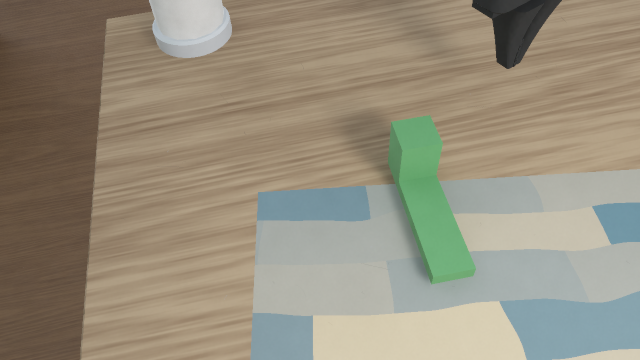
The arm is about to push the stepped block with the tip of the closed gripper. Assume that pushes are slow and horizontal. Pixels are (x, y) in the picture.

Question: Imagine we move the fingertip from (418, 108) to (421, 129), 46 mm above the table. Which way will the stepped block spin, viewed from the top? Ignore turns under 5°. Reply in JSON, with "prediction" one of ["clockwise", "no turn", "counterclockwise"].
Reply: {"prediction": "no turn"}
